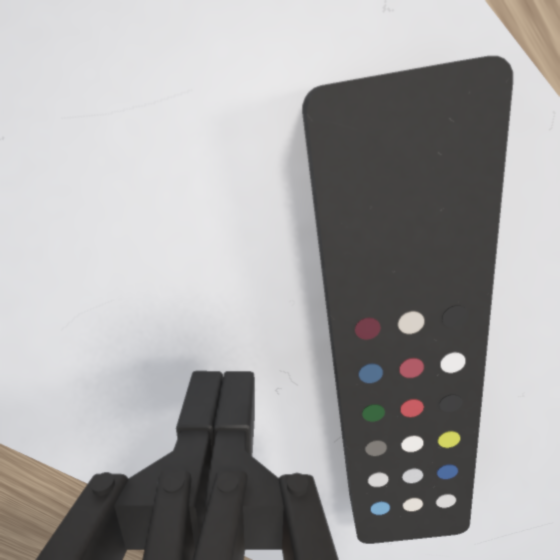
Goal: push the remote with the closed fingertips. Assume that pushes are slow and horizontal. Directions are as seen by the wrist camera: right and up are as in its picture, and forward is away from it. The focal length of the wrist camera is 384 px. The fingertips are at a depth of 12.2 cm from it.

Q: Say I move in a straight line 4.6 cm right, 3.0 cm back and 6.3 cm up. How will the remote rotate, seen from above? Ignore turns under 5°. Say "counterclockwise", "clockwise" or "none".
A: clockwise

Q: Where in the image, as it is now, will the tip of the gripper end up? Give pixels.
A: (396, 168)

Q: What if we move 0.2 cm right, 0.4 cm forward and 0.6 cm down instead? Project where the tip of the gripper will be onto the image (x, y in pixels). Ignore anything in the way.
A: (232, 407)
